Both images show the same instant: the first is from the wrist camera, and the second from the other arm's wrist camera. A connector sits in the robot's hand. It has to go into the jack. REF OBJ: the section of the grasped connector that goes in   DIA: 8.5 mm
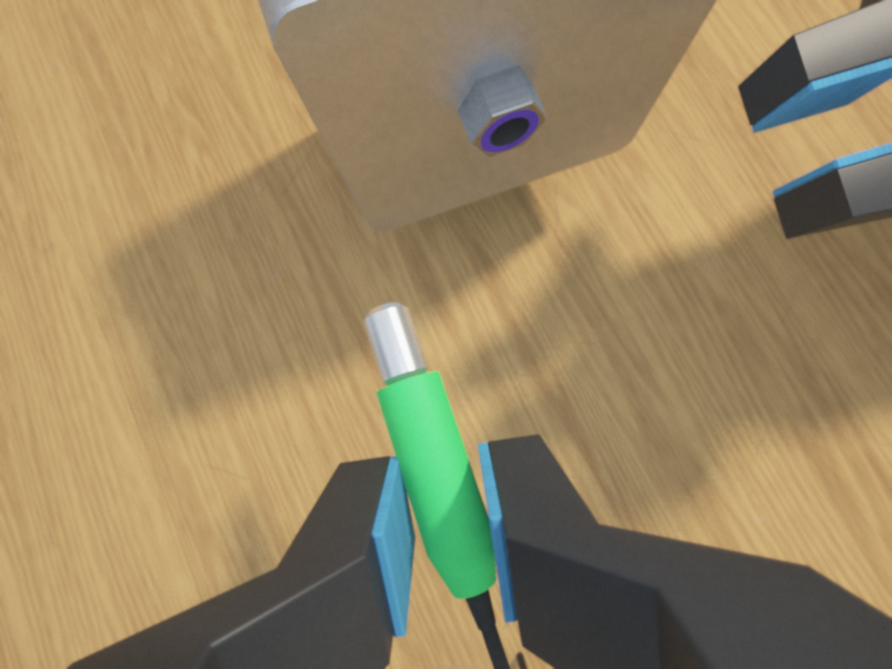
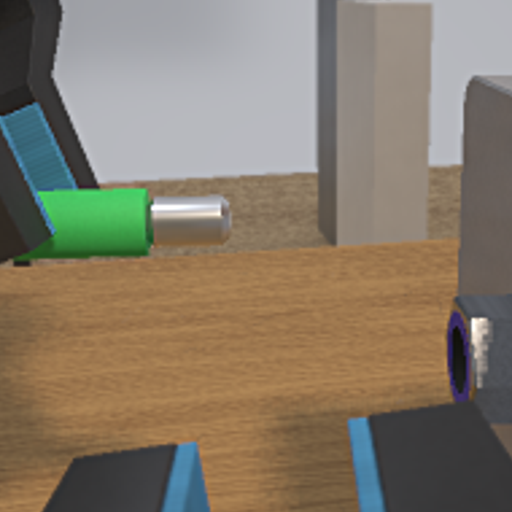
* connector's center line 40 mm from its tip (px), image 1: (456, 530)
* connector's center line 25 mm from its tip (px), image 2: (82, 224)
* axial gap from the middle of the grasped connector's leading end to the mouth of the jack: 31.3 mm
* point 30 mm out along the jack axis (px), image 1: (560, 256)
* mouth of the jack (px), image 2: (458, 359)
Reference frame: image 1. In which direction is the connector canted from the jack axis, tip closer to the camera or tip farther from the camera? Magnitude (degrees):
0°
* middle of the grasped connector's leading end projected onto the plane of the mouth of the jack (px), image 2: (410, 216)
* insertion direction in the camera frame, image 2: [1.00, -0.02, 0.05]
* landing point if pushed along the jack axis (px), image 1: (335, 160)
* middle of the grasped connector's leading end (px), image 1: (383, 309)
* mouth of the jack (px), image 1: (509, 132)
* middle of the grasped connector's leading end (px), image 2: (229, 220)
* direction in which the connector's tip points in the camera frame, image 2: [1.00, -0.02, 0.05]
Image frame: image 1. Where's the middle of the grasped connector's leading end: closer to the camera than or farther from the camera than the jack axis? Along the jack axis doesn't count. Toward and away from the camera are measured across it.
closer
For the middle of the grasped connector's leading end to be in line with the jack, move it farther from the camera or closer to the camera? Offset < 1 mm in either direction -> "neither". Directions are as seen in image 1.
farther
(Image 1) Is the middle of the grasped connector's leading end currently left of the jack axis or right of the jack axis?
left
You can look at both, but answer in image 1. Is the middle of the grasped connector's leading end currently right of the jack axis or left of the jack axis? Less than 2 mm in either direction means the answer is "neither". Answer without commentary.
left
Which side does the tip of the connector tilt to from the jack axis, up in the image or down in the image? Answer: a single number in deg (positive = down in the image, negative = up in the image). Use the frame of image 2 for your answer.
0
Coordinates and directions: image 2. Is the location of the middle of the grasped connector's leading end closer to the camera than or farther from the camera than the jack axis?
farther
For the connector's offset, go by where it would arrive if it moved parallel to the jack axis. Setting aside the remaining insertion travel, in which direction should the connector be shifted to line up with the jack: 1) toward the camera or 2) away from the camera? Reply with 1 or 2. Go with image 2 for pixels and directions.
1
